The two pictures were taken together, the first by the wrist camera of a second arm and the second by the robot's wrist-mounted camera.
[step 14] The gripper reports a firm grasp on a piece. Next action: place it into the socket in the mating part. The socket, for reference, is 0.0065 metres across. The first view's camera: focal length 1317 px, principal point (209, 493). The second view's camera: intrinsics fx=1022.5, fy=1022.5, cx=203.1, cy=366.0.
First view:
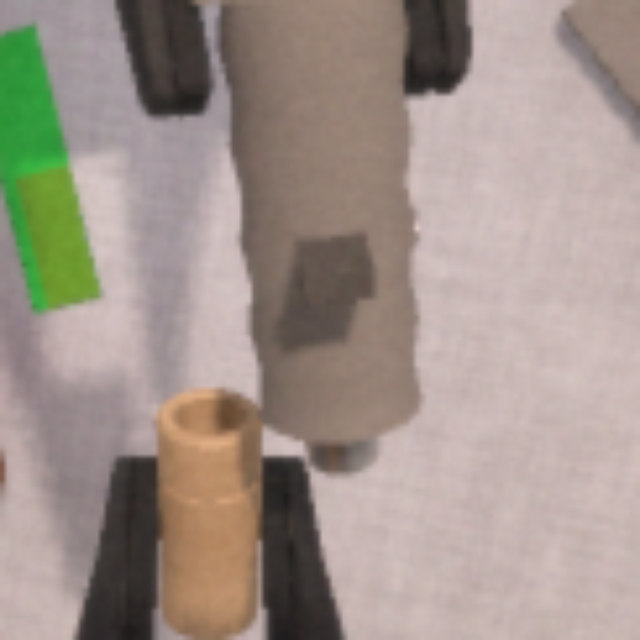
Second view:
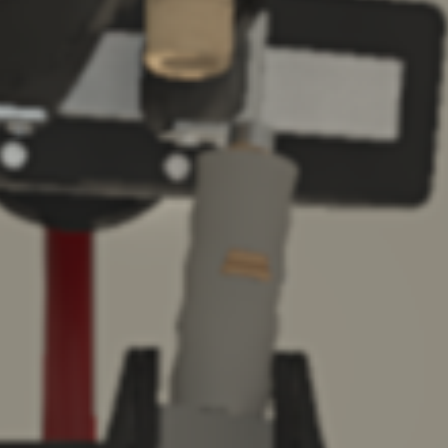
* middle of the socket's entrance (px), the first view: (209, 414)
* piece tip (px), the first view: (343, 456)
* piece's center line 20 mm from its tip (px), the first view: (326, 224)
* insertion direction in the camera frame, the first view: [0.00, 0.81, 0.59]
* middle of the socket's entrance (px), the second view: (188, 65)
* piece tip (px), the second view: (251, 128)
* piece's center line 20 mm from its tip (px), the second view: (233, 279)
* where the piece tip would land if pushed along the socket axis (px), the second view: (252, 100)
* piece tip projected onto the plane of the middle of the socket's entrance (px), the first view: (340, 492)

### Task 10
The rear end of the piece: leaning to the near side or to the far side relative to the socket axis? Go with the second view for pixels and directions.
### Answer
near side

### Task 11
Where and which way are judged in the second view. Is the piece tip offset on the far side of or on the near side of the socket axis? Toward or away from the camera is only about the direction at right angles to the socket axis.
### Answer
far side

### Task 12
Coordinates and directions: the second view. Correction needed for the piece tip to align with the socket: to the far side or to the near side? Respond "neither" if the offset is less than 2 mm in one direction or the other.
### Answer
near side

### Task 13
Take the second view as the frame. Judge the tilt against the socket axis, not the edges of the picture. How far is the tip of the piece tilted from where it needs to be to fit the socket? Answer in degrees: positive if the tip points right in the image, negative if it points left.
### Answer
+5°

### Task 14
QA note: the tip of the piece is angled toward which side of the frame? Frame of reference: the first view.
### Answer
Right

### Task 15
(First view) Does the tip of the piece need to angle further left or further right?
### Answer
Further left

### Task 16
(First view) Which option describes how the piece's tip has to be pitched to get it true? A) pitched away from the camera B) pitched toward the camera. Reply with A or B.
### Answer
A

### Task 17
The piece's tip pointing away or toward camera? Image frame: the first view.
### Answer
toward
